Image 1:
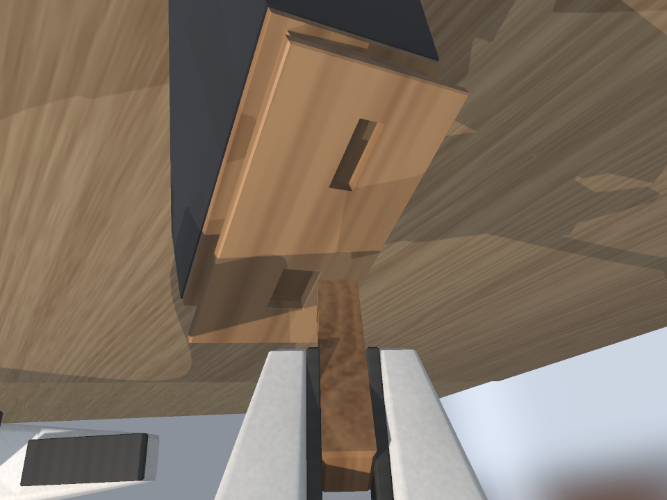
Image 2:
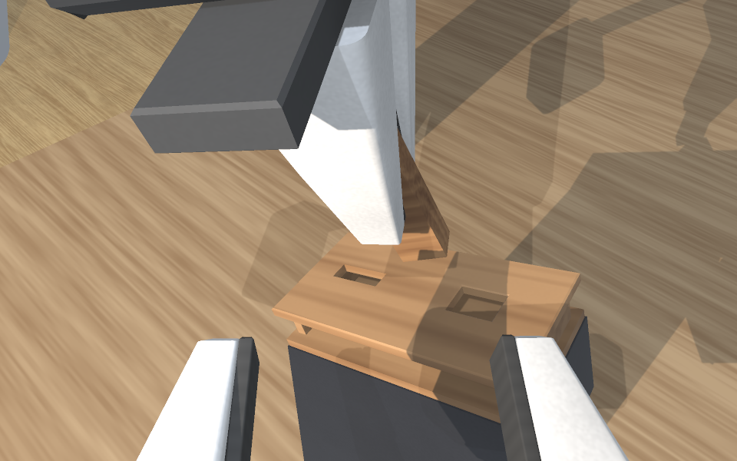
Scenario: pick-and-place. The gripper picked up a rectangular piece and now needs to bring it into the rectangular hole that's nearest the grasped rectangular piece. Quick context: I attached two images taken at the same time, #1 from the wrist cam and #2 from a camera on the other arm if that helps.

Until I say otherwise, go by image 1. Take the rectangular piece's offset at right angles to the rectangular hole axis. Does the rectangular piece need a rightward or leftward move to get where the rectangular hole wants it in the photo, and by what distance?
Leftward, 8.0 mm
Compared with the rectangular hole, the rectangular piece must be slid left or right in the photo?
Left
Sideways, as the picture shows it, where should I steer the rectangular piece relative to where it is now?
Further left
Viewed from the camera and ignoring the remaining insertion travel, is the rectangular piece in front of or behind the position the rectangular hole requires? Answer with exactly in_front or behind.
in_front
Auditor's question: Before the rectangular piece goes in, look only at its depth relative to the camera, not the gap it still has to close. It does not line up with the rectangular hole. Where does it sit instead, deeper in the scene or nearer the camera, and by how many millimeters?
Nearer the camera, 8.6 mm
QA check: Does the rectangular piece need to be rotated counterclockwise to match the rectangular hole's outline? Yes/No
No
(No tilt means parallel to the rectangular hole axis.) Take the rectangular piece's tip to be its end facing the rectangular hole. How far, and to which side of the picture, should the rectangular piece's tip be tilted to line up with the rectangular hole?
13° to the left
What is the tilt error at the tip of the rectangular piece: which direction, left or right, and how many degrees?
Right, 13°
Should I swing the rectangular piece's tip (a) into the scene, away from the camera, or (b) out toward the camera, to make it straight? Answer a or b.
b
